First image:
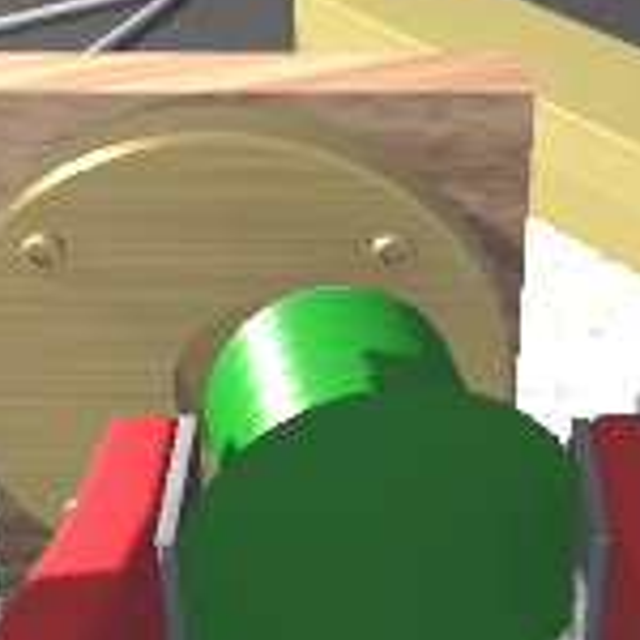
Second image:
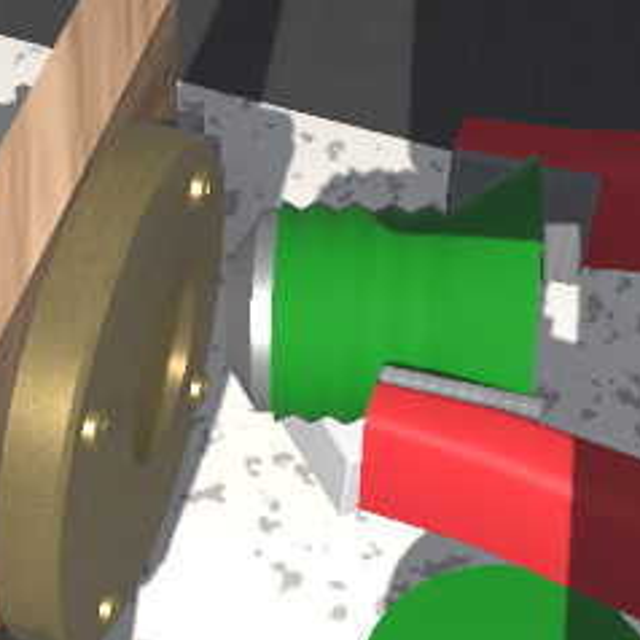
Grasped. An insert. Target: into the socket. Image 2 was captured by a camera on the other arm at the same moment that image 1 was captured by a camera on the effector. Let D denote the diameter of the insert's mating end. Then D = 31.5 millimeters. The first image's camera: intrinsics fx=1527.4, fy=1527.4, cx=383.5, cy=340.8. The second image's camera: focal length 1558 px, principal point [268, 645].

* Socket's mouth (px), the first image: [282, 392]
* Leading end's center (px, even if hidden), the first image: [323, 370]
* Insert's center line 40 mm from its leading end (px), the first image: [379, 543]
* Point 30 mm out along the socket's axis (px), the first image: [270, 527]
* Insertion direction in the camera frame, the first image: [0.00, -0.57, 0.82]
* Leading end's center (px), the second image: [232, 310]
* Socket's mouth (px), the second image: [164, 370]
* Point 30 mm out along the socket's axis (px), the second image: [342, 416]
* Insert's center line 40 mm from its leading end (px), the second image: [486, 320]
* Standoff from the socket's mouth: 9.2 mm
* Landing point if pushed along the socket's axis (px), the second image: [176, 296]
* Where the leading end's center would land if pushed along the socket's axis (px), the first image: [325, 333]
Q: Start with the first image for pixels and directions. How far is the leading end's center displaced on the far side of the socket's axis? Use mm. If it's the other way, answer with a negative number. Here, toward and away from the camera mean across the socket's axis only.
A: -11.1
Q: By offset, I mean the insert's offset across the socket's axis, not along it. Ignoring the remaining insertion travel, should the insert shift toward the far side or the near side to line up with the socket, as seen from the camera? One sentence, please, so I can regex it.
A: It should shift toward the far side.
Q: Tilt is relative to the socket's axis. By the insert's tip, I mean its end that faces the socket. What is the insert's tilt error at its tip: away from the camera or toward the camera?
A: The tip is off by 6° away from the camera.
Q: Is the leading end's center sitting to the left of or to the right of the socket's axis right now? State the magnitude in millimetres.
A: Right, 5.6 mm
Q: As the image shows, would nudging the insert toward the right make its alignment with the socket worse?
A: Yes
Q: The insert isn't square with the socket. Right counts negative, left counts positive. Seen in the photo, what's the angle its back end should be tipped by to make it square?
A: 11°
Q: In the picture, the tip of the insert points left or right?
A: left
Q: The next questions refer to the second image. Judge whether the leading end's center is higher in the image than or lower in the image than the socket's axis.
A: Higher
